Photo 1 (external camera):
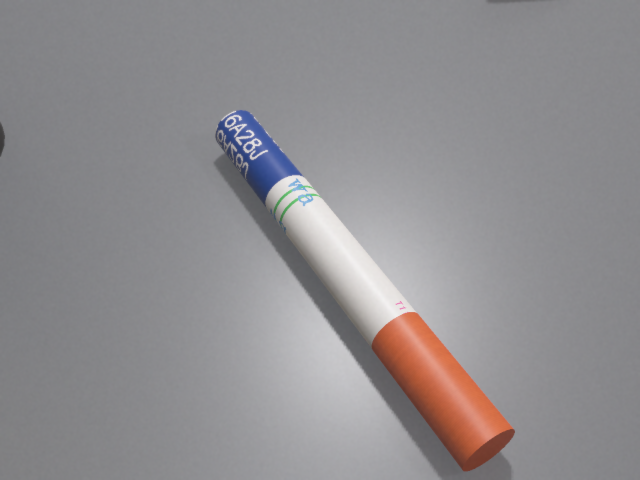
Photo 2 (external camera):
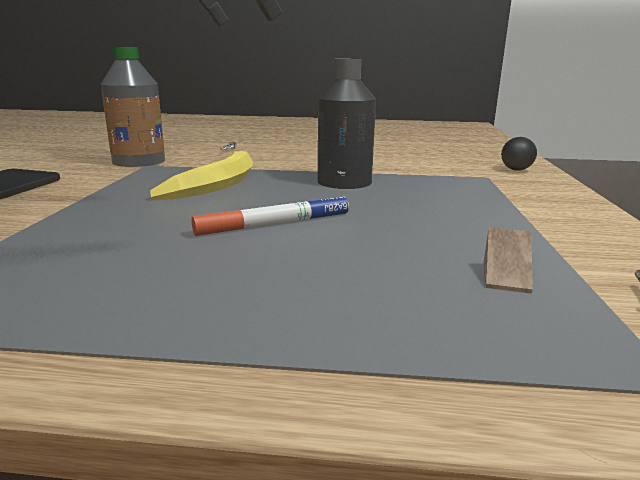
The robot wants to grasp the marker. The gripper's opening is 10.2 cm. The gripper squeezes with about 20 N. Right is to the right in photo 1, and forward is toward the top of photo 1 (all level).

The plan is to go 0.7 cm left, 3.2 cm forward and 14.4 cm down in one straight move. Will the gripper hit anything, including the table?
No.
